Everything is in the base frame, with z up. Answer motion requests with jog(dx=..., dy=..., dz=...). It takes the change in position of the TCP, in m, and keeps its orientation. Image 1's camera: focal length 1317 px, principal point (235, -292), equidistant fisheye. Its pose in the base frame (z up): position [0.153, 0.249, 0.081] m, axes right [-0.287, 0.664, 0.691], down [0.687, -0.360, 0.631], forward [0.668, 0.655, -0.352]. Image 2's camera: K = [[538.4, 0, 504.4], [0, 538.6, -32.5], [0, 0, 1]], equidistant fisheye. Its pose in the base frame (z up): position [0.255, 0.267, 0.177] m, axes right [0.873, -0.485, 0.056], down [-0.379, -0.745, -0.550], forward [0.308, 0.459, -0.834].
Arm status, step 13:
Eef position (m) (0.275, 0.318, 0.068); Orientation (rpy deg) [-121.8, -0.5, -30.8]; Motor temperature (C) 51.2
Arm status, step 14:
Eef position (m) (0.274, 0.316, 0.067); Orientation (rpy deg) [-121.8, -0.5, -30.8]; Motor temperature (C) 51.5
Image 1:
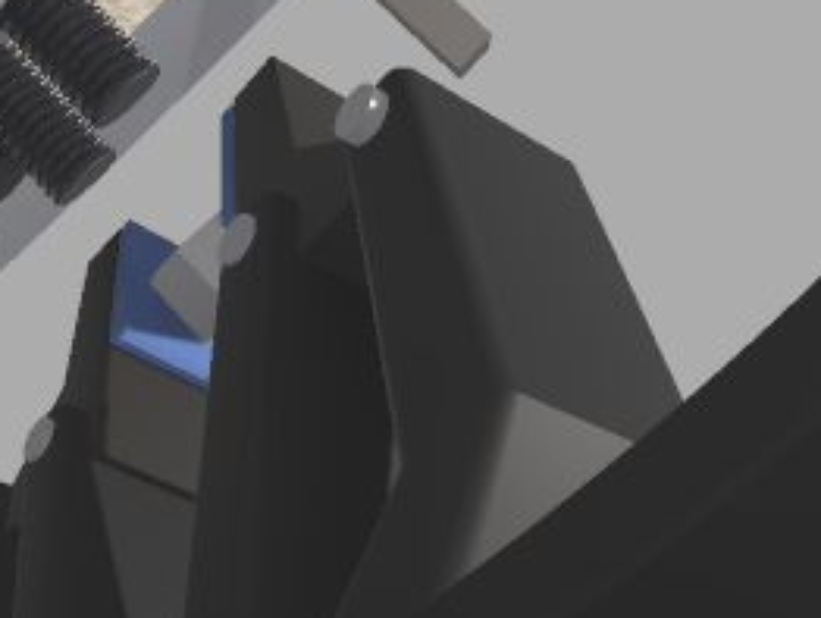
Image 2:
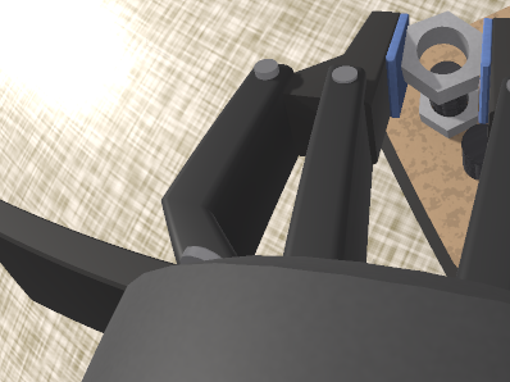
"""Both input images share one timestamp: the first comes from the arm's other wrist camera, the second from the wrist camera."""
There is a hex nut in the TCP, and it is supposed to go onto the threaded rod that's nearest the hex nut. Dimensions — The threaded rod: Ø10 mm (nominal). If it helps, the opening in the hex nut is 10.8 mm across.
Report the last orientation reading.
[-121.8, -0.5, -30.8]

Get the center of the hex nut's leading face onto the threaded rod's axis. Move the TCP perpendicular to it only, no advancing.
jog(dx=0.002, dy=0.003, dz=0.000)

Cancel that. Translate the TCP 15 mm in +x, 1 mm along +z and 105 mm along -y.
jog(dx=0.015, dy=-0.105, dz=0.001)
